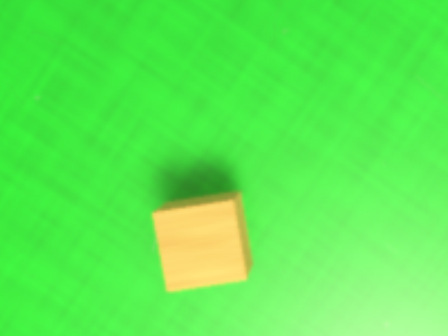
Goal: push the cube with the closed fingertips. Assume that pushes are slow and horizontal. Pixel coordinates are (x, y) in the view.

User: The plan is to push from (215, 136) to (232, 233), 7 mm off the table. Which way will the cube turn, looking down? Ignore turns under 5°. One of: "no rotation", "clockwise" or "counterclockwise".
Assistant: clockwise

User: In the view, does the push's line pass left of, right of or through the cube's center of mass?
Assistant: Right of it

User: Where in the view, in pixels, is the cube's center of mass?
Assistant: (205, 239)

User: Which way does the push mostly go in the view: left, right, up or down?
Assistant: down
